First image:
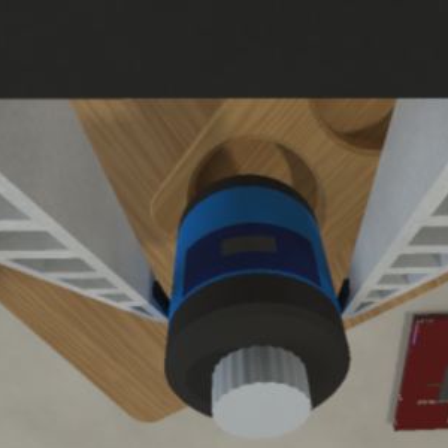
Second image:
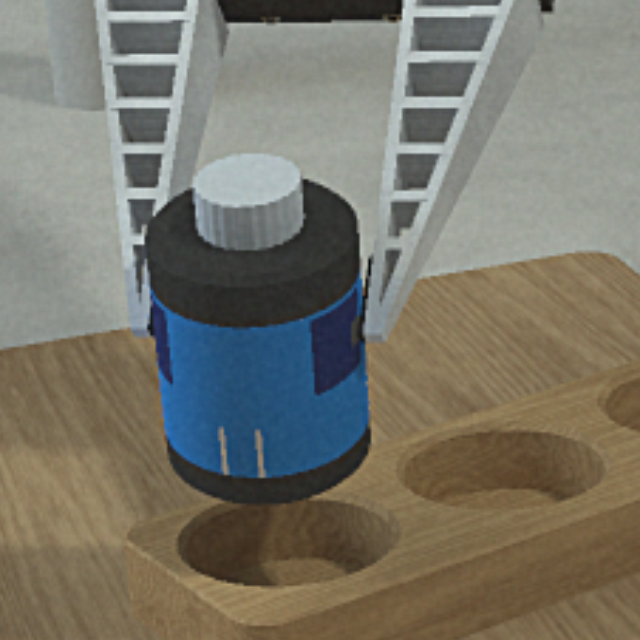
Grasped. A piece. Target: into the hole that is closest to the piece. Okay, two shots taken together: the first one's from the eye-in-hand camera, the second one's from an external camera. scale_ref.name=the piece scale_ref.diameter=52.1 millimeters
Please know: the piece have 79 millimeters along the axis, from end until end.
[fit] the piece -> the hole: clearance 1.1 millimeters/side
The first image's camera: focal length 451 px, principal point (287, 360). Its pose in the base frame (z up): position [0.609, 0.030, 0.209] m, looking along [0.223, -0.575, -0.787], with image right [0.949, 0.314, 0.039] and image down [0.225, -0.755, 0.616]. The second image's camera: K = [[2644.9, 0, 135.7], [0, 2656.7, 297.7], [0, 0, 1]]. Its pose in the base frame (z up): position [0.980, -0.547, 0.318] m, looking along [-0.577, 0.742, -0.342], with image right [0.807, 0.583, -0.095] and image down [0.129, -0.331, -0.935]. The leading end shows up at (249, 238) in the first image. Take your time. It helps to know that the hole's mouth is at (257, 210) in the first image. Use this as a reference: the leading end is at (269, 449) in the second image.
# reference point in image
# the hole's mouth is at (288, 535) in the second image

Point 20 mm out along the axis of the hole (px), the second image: (282, 465)
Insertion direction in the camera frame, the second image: [0.10, 0.93, 0.34]
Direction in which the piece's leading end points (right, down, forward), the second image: [0.09, 0.84, 0.53]
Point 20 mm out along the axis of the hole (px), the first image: (256, 229)
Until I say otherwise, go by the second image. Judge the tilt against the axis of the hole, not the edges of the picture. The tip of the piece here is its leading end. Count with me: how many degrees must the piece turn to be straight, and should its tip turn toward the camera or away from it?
12 degrees, toward the camera.
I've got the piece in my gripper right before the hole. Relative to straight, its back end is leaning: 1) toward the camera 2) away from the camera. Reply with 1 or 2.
1
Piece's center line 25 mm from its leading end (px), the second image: (262, 367)
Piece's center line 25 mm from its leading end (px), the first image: (252, 281)
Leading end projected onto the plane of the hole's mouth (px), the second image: (276, 538)
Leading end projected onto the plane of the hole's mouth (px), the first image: (251, 214)
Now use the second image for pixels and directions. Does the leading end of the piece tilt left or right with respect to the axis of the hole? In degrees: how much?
0°
